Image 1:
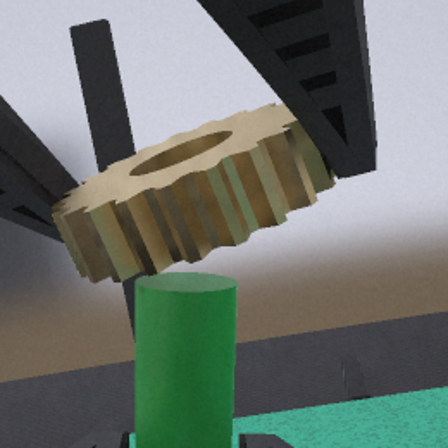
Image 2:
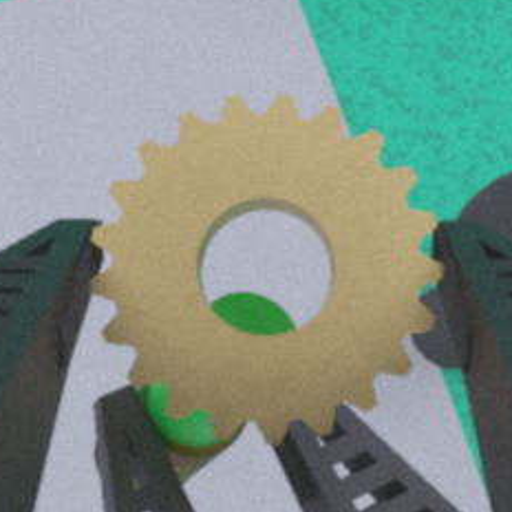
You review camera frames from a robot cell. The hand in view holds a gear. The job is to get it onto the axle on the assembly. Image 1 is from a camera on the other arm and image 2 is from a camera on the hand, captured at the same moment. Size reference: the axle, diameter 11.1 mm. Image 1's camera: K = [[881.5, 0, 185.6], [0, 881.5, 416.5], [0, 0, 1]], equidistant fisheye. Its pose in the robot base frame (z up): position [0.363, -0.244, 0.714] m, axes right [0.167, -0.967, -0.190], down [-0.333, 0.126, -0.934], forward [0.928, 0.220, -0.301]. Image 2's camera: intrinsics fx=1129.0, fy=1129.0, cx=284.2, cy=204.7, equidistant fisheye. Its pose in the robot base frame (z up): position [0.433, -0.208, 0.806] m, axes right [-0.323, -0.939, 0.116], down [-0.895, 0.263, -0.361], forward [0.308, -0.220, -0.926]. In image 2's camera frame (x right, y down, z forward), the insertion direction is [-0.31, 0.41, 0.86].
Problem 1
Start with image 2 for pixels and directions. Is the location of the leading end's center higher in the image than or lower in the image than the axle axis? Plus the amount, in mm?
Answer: Higher, 4.9 mm
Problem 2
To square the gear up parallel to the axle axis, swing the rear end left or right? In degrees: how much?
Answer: Right, 17°
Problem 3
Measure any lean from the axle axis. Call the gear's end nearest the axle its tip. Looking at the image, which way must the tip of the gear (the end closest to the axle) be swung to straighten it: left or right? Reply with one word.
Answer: left
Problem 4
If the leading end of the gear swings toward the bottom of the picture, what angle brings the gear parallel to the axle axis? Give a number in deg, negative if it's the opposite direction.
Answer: 17
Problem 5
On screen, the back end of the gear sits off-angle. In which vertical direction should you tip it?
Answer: Up
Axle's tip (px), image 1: (186, 281)
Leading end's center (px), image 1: (207, 216)
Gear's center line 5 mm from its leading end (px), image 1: (190, 176)
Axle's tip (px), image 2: (248, 344)
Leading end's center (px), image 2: (266, 274)
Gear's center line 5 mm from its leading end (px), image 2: (265, 269)
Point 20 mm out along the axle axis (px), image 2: (316, 271)
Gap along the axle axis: 6.6 mm
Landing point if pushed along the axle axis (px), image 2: (246, 297)
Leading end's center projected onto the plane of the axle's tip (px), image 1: (206, 274)
